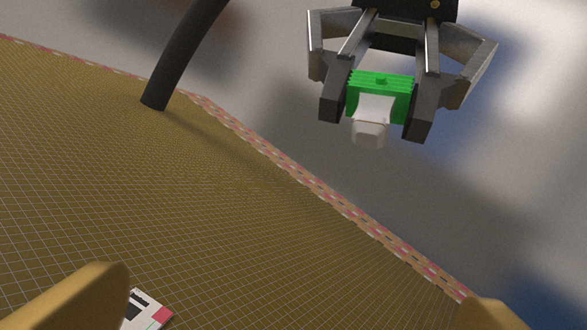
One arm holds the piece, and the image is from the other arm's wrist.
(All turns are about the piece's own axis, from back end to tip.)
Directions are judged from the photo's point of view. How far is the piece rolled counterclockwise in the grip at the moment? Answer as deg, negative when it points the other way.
5
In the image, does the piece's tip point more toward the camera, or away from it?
Toward
